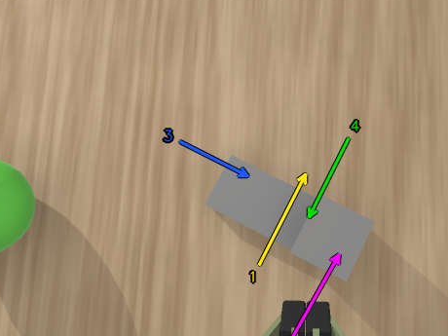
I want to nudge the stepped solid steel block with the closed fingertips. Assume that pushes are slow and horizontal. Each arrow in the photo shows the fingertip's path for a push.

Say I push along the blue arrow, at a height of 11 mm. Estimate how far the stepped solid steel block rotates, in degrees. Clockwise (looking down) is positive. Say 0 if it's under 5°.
0
